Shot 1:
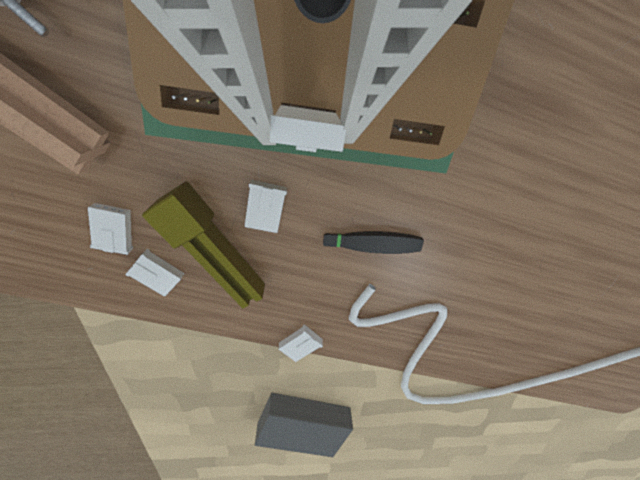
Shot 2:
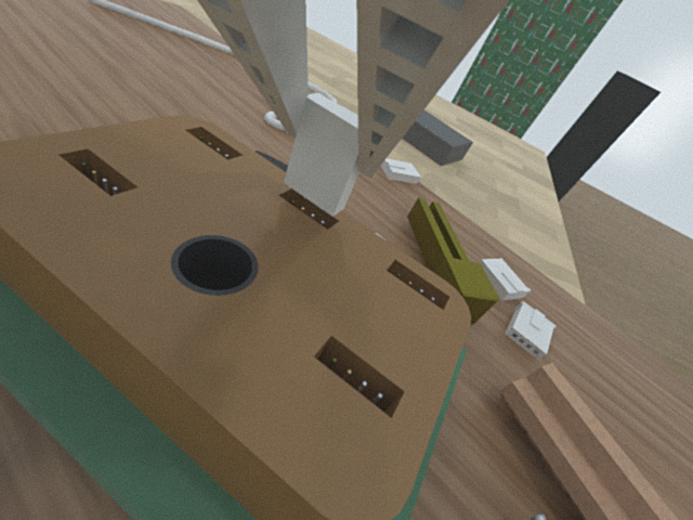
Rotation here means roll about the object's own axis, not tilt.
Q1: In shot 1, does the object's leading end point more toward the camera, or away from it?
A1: Away
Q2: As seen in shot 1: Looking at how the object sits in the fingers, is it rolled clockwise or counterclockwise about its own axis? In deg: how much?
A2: 8 degrees clockwise
